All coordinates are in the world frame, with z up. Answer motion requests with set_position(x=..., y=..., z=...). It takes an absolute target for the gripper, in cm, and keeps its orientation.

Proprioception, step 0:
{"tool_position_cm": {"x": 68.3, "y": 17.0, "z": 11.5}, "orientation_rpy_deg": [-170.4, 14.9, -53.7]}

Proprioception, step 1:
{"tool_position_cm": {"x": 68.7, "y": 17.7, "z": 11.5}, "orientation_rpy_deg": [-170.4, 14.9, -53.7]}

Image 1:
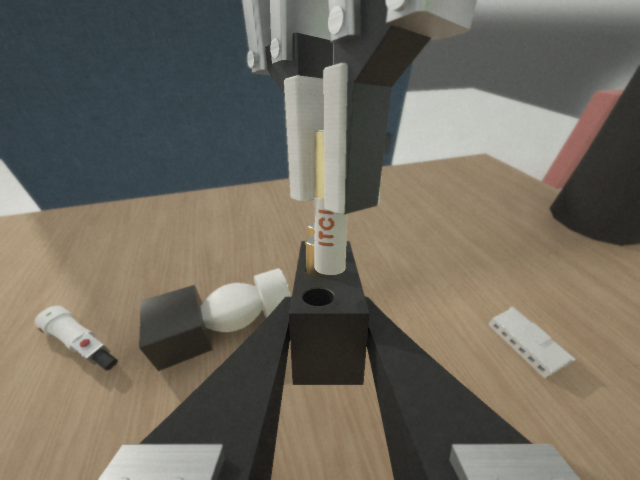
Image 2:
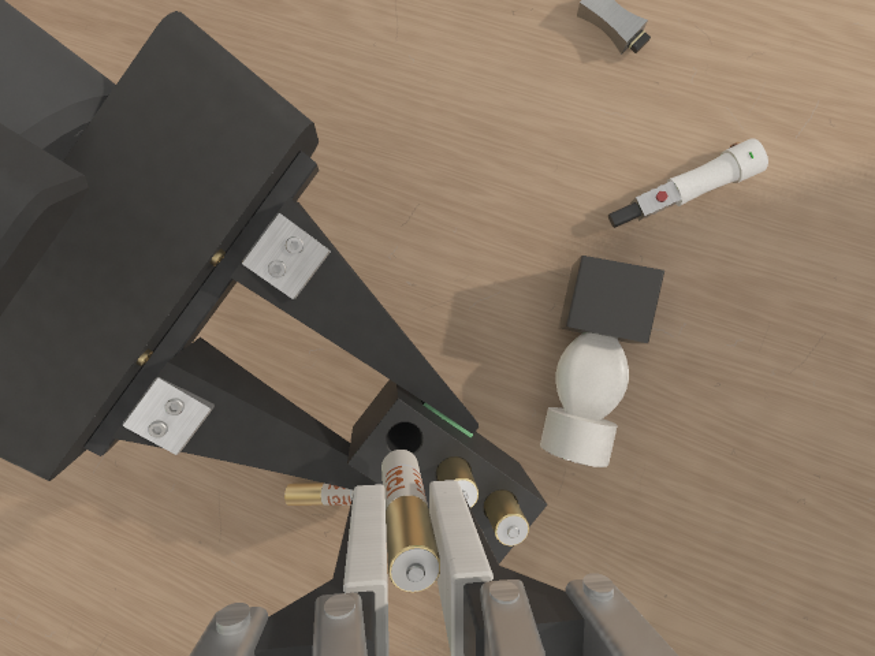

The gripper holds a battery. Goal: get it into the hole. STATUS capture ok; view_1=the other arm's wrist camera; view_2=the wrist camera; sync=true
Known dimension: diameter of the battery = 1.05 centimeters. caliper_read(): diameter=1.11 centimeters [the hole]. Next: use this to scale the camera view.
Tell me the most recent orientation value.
[-170.4, 14.9, -53.7]

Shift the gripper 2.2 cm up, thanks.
set_position(x=68.7, y=17.7, z=13.7)
